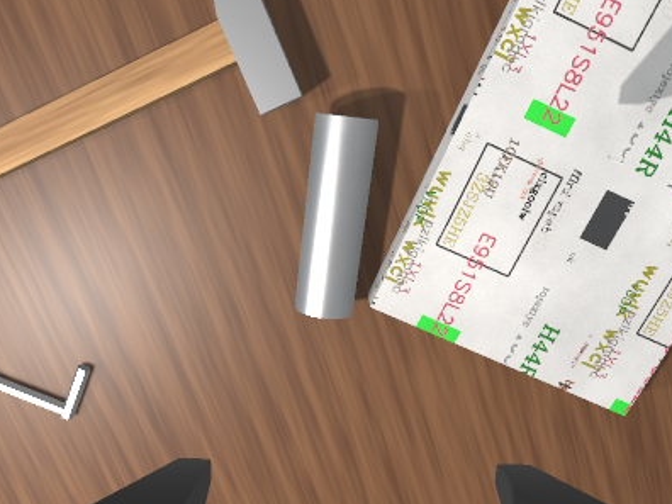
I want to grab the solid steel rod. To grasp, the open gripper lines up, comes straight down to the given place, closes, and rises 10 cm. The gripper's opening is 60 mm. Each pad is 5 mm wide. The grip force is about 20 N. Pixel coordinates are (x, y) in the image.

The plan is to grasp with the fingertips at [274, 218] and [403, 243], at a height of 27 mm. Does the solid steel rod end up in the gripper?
No.
